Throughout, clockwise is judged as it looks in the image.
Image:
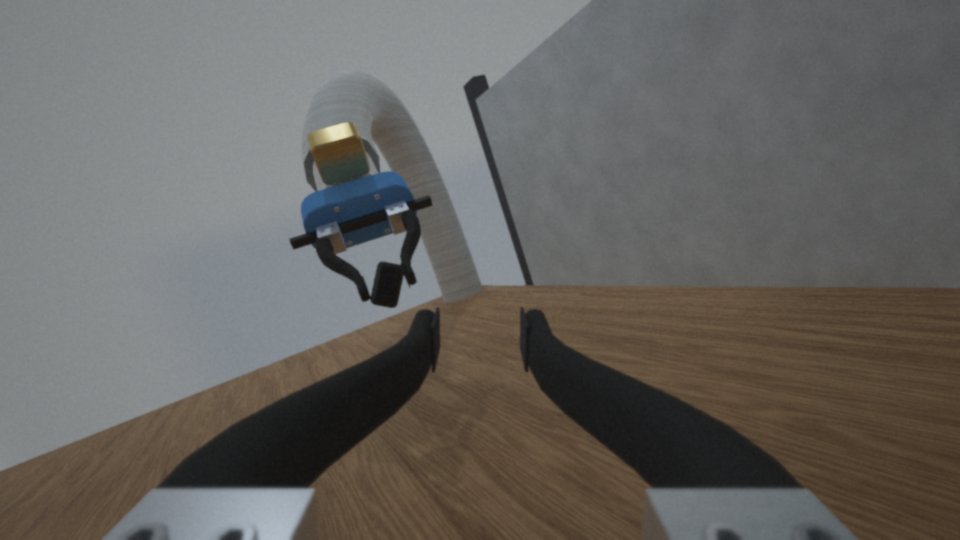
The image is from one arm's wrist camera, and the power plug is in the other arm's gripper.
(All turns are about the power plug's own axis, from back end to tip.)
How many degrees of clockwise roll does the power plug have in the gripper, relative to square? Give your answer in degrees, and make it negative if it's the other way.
+31

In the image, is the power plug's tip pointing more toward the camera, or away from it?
toward
